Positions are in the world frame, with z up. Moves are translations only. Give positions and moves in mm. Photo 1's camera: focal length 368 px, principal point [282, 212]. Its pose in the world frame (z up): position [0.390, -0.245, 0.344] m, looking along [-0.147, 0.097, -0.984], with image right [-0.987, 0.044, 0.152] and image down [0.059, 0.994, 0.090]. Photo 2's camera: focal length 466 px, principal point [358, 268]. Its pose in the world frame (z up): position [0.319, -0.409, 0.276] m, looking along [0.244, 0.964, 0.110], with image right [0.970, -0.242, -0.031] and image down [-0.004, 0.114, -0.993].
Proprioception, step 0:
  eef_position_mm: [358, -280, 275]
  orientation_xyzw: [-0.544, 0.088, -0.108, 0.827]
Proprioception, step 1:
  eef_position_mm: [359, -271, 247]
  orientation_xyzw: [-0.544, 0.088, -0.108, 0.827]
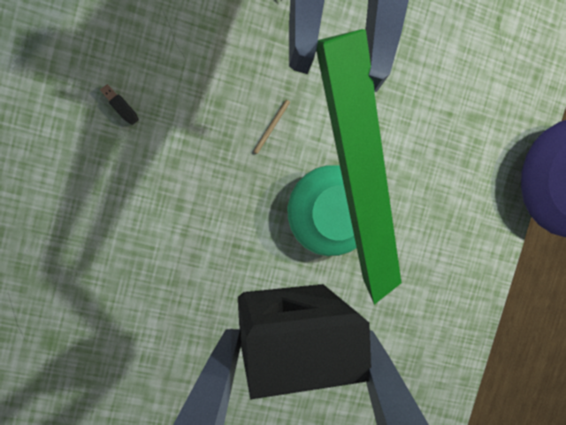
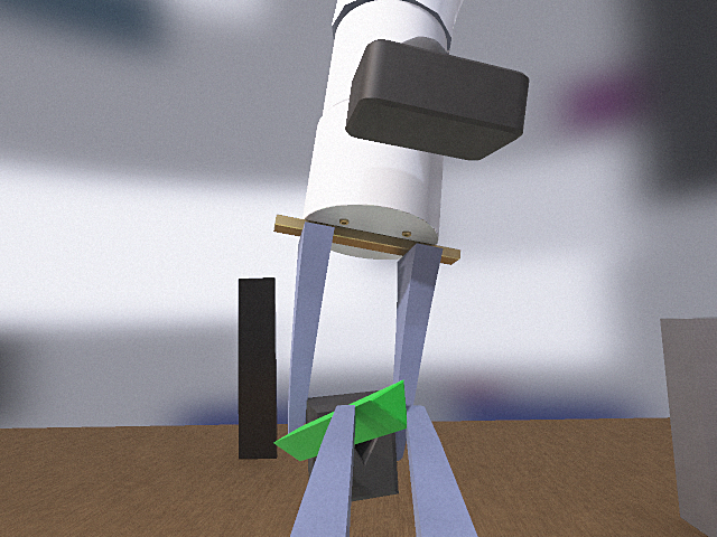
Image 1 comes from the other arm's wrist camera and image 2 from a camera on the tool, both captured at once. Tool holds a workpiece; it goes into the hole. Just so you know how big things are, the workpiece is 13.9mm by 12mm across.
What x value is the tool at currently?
359 mm
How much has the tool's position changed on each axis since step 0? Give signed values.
[1, 9, -28]
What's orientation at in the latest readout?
[-0.544, 0.088, -0.108, 0.827]
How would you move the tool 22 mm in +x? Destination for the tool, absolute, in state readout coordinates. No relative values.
[381, -271, 247]
